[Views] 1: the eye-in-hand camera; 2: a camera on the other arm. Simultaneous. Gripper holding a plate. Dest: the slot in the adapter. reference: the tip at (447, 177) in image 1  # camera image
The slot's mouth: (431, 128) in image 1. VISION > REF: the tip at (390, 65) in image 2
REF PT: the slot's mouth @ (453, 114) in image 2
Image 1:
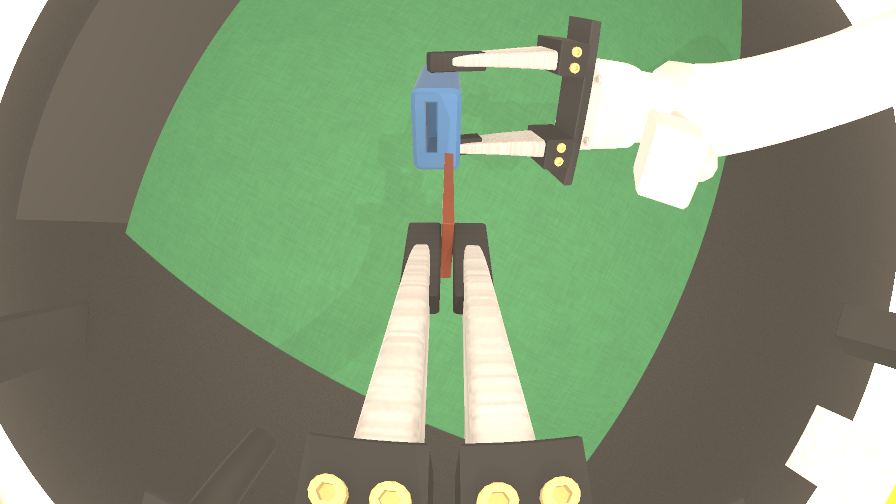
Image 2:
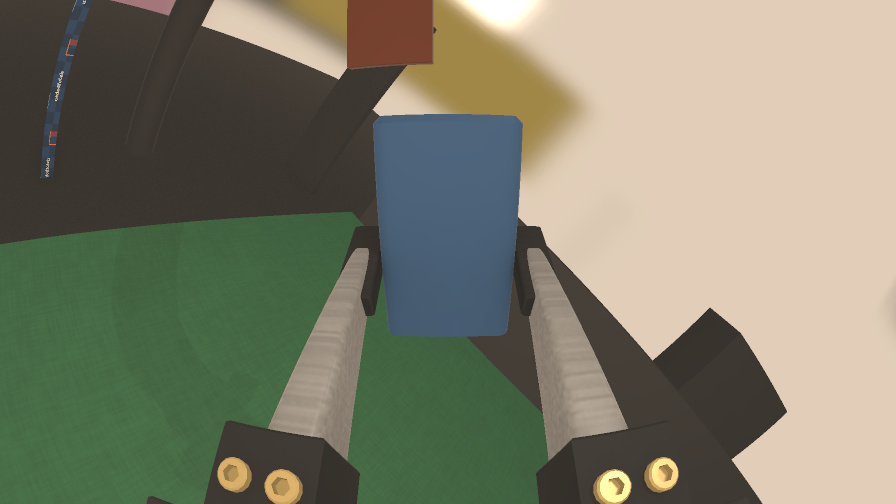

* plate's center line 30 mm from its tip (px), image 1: (447, 229)
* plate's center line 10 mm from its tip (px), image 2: (390, 23)
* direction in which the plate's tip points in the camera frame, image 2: [0.00, 0.92, 0.40]
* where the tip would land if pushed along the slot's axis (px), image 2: (390, 115)
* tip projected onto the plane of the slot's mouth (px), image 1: (448, 162)
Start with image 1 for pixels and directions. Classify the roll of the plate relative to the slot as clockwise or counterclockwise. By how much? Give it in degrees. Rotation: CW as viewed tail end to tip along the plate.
clockwise, 2°
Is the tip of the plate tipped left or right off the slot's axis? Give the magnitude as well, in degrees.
0°
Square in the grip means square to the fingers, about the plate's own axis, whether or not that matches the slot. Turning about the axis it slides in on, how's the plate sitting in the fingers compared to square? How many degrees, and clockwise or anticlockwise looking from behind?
2 degrees clockwise
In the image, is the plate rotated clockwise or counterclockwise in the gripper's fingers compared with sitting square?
clockwise
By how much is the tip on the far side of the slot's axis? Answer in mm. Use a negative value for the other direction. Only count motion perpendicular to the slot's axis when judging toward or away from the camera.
14
